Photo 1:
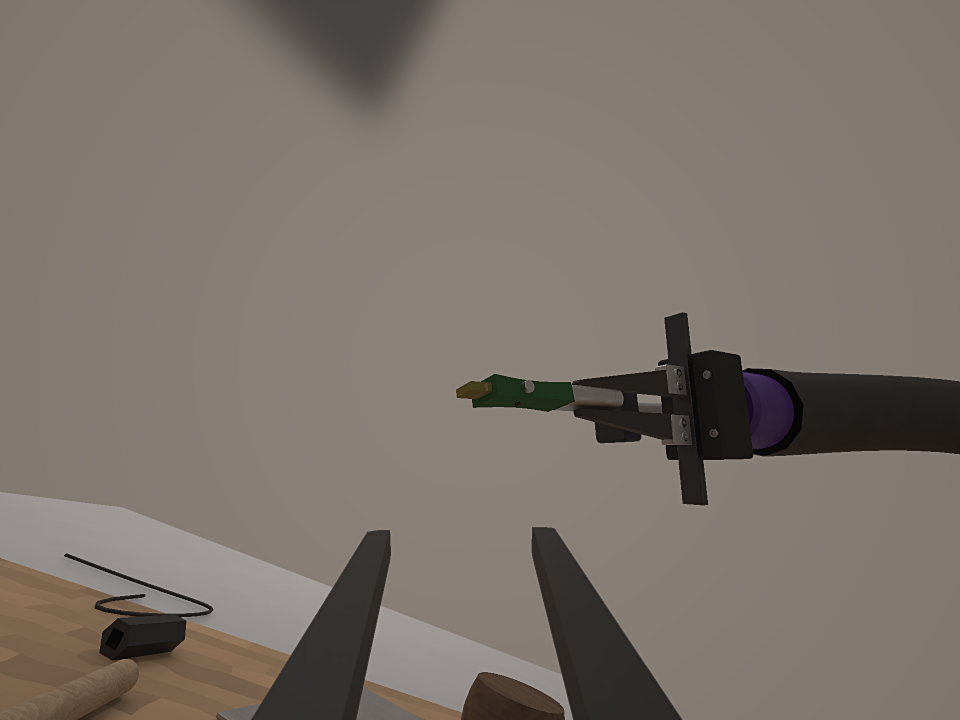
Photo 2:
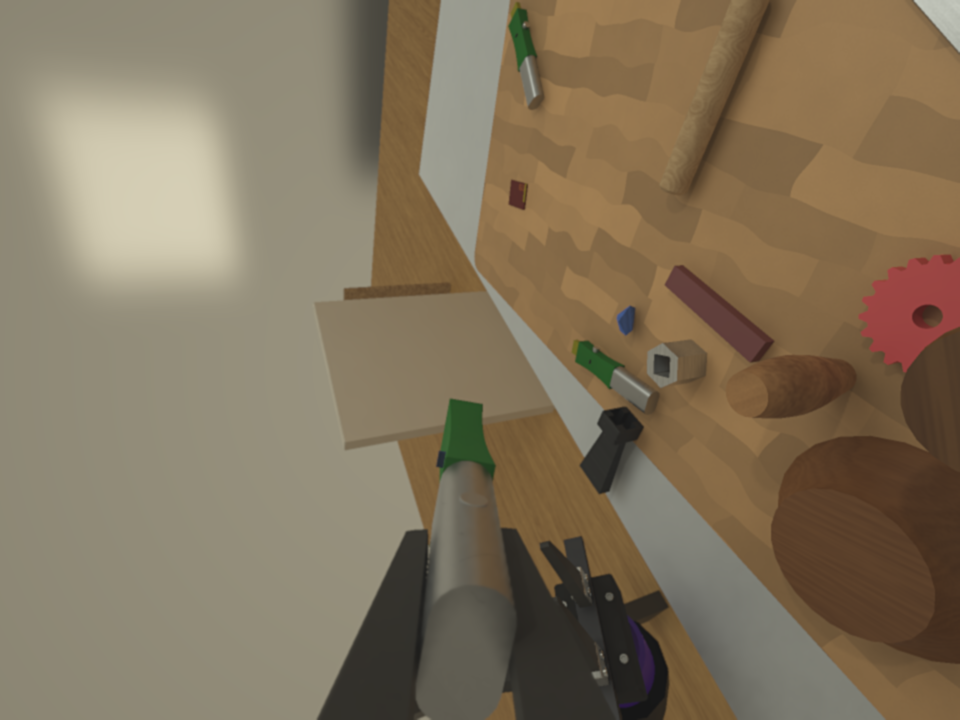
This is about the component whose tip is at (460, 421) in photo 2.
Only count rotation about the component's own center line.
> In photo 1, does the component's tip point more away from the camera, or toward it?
Toward

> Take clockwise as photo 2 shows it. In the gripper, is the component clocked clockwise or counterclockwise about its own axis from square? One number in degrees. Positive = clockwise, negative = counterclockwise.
+10

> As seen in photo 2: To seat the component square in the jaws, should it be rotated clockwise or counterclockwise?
Counterclockwise

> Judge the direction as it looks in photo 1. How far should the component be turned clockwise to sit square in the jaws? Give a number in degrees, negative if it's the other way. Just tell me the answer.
+10

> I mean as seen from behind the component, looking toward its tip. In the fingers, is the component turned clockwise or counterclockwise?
Clockwise
